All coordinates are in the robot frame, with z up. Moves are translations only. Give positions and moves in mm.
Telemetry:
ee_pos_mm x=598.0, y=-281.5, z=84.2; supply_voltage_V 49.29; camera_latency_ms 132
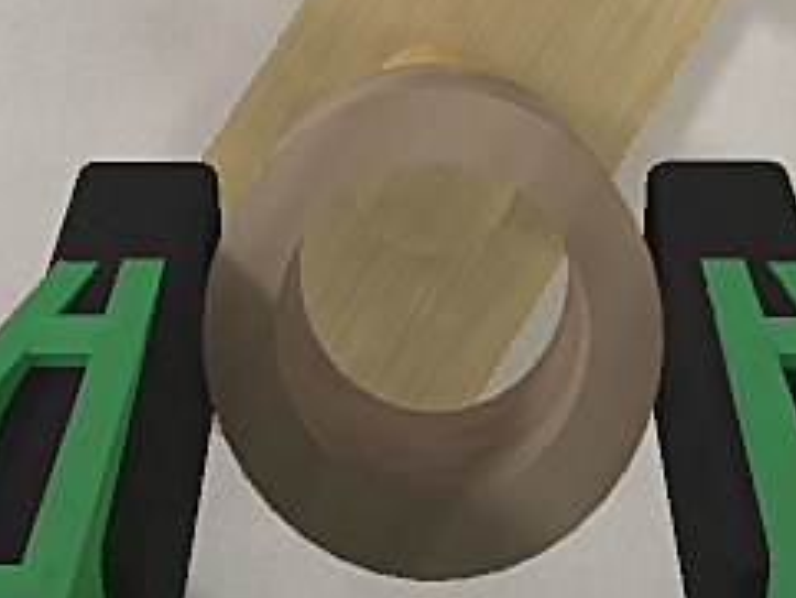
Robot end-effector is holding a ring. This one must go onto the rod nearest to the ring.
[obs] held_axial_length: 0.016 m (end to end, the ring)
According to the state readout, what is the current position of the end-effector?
x=598.0, y=-281.5, z=84.2
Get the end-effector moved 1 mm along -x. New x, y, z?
x=597.0, y=-281.5, z=84.2
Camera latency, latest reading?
132 ms
